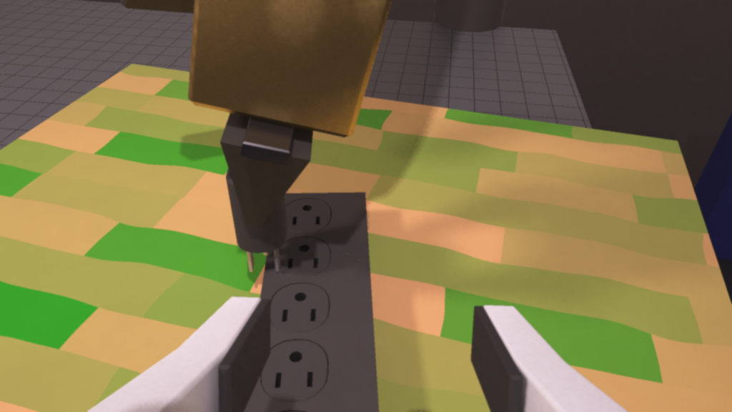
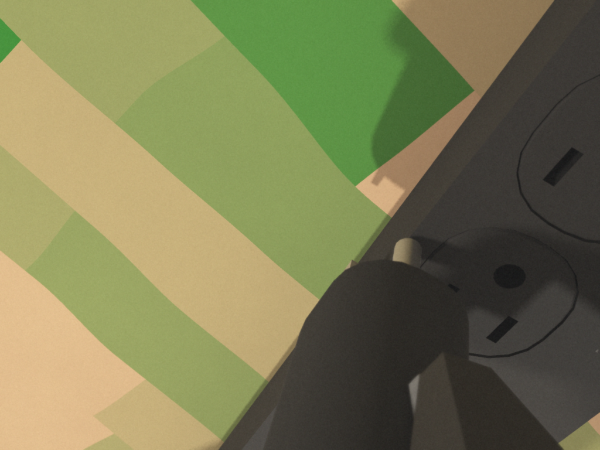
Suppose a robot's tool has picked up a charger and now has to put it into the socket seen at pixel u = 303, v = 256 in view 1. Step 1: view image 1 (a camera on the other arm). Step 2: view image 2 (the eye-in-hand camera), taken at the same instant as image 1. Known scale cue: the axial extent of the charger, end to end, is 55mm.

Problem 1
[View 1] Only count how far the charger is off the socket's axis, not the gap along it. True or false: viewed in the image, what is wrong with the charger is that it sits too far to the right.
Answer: False

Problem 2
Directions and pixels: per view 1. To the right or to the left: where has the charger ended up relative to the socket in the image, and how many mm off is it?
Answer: To the left, 18.6 mm

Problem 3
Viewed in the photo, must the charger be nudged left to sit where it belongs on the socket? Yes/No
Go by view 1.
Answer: No

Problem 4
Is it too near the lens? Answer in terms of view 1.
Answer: Yes

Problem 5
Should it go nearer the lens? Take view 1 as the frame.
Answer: No

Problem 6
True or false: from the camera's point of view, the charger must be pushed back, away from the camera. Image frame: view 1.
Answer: True

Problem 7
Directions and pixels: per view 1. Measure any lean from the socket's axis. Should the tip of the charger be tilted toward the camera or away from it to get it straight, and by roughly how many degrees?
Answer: Away from the camera, 2°

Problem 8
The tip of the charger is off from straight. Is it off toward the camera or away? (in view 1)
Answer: toward

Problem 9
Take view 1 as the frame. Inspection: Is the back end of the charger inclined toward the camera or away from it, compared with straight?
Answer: The back end is inclined 2° away from the camera.
